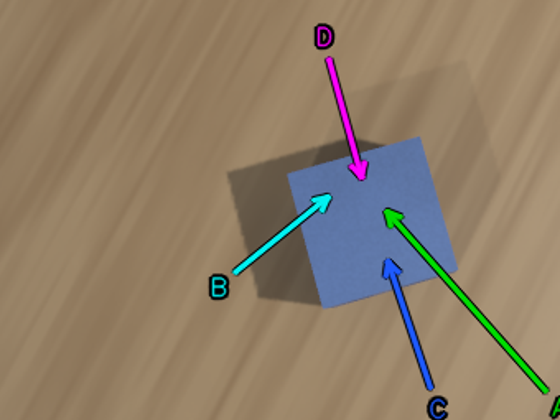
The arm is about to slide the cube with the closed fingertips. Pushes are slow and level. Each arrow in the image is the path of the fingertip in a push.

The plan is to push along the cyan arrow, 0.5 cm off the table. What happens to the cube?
It slides, and turns clockwise by about 25° (seen from above).
